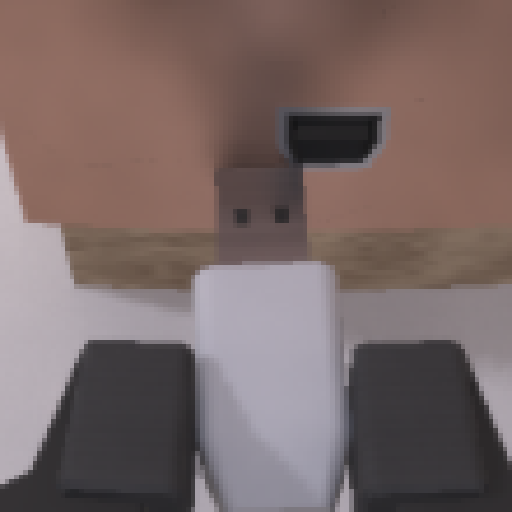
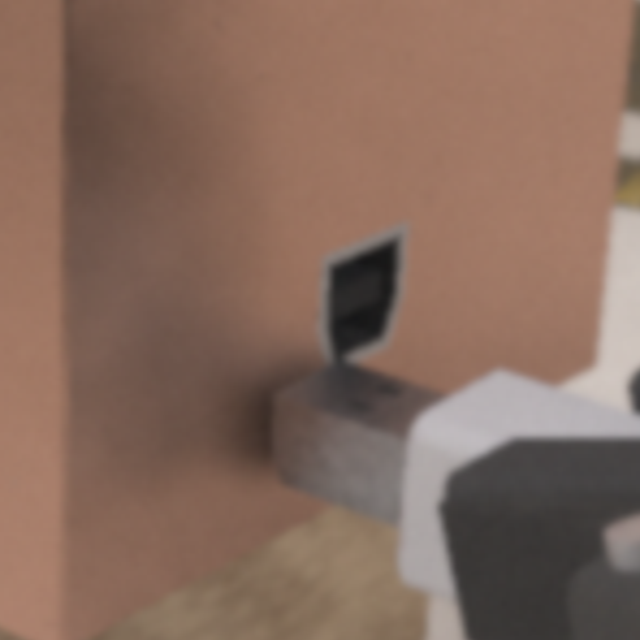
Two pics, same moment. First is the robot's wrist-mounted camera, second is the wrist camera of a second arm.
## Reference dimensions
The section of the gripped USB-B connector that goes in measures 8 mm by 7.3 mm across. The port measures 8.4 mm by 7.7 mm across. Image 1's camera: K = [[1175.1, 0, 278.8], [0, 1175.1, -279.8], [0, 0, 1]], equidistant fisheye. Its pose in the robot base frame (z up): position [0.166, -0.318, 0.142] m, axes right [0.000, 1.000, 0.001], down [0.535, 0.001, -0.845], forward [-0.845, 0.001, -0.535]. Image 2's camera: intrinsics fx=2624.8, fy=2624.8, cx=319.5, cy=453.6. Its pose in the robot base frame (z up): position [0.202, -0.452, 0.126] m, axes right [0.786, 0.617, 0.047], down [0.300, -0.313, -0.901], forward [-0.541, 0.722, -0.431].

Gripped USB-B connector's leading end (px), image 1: (258, 187)
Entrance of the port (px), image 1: (332, 139)
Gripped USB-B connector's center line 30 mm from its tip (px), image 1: (276, 482)
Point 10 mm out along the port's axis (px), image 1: (335, 230)
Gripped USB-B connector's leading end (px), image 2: (302, 422)
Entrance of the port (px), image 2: (362, 300)
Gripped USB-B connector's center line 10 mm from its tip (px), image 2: (422, 465)
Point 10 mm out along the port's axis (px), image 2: (478, 339)
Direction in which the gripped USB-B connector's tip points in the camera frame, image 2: [-0.82, -0.29, 0.49]
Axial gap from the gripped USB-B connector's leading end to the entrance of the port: 0.4 mm
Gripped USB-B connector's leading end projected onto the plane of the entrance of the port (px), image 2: (298, 421)
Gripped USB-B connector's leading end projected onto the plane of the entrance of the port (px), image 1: (258, 184)

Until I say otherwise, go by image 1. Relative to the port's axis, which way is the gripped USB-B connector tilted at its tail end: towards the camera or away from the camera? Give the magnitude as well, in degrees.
Away, 1 degree

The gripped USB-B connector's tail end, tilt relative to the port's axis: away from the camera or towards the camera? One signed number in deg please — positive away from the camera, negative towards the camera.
1

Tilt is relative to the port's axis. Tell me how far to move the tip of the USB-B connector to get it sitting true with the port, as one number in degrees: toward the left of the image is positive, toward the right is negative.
-3°

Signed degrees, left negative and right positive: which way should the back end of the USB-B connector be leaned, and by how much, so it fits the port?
-3°

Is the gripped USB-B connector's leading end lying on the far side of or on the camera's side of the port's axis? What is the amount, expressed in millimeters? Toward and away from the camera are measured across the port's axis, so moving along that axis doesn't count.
Far side, 7.1 mm

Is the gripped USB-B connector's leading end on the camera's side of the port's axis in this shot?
No

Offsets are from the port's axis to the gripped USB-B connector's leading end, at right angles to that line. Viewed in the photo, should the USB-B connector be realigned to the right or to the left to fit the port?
Right

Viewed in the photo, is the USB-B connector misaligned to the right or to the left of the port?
Left
